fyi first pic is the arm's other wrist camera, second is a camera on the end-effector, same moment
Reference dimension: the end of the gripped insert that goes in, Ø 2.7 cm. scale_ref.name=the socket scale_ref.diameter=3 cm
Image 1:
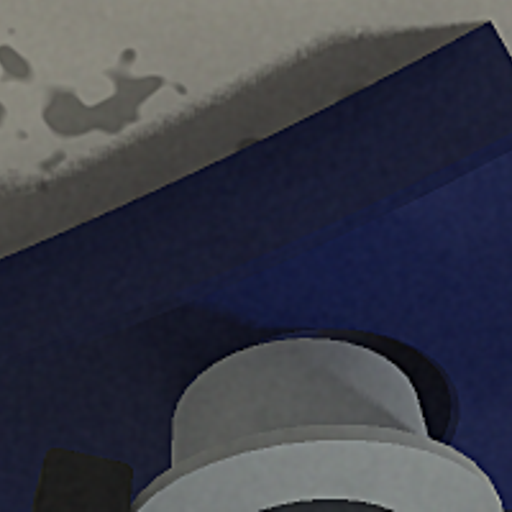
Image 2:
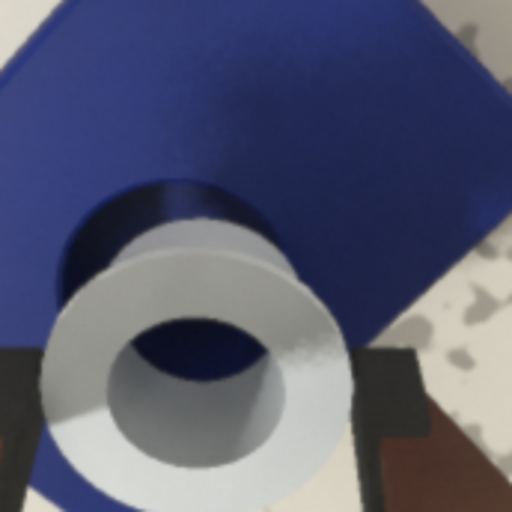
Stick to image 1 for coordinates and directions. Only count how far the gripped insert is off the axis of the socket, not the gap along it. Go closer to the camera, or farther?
Farther.

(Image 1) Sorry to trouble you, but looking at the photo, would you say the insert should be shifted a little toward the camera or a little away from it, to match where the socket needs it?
away

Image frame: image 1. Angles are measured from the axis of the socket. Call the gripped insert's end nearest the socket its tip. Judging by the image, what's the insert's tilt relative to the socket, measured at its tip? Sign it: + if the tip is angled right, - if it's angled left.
-3°

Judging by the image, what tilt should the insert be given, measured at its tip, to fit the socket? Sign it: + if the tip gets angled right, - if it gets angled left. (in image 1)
3°

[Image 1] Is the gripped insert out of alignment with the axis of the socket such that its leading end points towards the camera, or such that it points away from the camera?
away

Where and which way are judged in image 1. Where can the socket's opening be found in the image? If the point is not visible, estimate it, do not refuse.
[320, 427]

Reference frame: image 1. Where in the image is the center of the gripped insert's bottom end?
[297, 429]

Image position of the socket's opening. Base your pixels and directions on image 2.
[174, 292]

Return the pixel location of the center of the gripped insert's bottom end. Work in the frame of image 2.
[201, 313]

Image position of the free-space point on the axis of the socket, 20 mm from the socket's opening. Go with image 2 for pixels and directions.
[170, 361]

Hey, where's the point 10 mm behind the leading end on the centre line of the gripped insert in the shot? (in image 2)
[198, 352]

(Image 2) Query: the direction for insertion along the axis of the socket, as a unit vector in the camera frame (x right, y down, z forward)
[-0.03, -0.48, 0.88]

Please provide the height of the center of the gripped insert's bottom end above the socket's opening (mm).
2.8

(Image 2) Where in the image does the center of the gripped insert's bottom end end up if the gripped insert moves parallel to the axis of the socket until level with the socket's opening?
[201, 305]

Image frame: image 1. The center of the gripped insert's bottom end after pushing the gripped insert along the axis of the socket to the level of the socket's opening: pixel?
[296, 412]

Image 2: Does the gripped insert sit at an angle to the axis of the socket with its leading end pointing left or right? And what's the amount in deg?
1° right

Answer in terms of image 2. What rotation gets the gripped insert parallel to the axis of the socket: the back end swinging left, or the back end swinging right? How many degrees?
1° right

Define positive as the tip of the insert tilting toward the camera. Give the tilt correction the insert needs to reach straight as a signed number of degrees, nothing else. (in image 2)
-4
